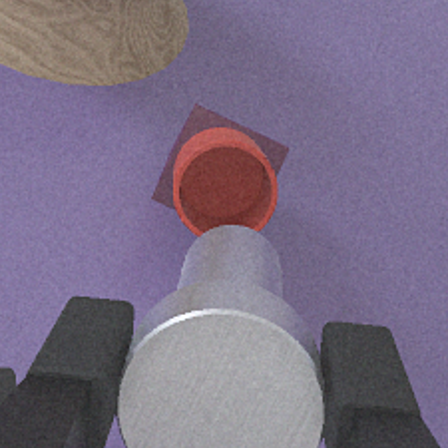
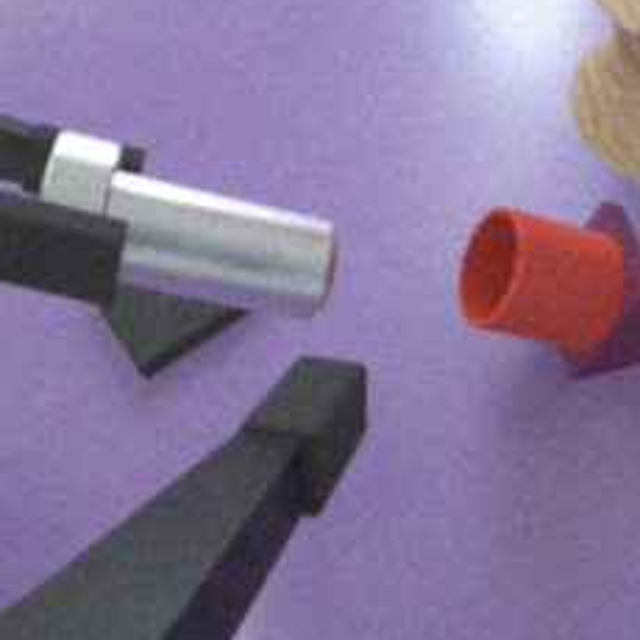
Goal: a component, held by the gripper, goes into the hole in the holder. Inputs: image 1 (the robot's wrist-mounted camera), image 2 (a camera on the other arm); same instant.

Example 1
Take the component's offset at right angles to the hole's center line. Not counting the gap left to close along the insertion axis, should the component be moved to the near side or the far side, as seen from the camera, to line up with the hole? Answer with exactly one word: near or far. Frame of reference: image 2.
near
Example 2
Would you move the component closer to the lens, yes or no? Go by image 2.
Yes
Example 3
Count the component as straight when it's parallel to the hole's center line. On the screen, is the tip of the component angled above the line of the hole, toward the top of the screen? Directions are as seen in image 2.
Yes
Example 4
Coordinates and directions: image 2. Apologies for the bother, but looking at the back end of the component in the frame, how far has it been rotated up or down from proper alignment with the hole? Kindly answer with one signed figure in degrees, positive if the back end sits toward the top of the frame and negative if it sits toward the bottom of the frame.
-2°
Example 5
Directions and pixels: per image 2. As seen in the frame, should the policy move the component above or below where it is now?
Above
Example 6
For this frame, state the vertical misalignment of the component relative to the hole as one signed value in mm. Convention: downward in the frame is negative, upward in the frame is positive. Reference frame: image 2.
-8.7 mm
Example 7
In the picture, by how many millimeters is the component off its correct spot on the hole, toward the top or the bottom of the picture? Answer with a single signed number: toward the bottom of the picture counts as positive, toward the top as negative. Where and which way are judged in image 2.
+8.7 mm
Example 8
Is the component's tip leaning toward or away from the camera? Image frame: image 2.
It's leaning toward the camera.
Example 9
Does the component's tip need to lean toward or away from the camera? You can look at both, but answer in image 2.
It needs to lean away from the camera.
